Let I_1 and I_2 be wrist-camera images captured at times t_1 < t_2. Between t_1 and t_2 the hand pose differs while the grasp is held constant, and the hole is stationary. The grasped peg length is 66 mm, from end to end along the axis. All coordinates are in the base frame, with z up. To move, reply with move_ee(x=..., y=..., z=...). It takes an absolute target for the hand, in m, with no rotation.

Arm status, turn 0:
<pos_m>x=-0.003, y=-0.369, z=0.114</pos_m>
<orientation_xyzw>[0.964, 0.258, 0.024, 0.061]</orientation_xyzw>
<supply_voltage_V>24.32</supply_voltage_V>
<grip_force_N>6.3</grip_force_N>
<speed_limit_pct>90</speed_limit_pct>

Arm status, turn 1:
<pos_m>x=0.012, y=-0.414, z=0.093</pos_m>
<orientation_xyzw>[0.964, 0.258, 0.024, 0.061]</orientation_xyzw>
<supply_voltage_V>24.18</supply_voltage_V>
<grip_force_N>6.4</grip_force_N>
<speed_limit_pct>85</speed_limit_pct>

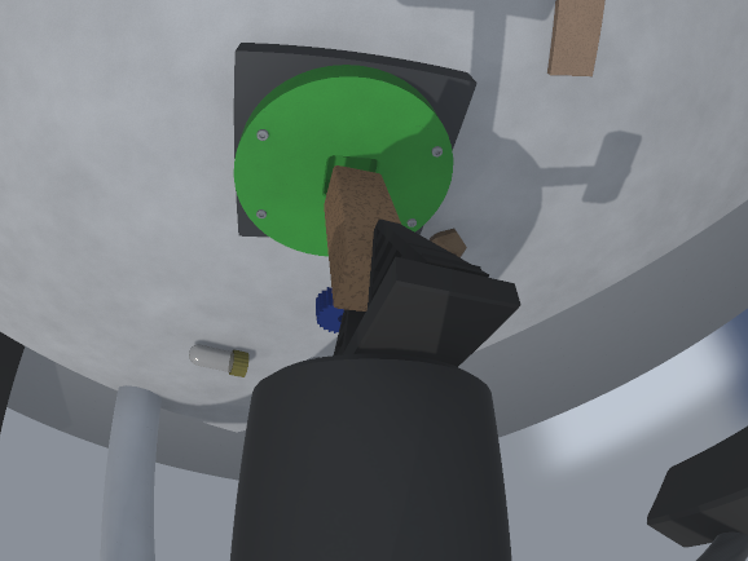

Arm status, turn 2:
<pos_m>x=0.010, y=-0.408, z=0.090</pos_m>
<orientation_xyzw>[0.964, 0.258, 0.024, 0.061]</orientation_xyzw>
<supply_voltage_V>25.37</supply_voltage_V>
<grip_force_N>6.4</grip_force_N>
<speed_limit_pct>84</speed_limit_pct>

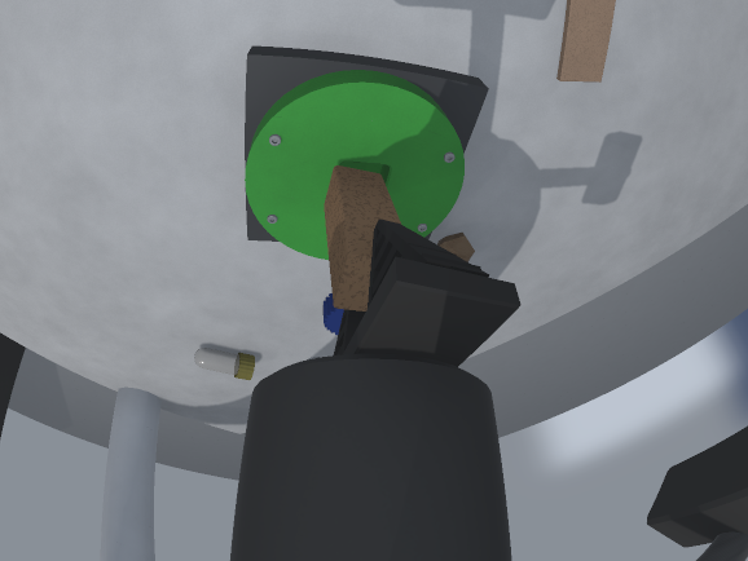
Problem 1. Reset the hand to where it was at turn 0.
move_ee(x=-0.003, y=-0.369, z=0.114)

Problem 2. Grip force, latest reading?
6.4 N

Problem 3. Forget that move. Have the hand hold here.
move_ee(x=0.010, y=-0.408, z=0.090)
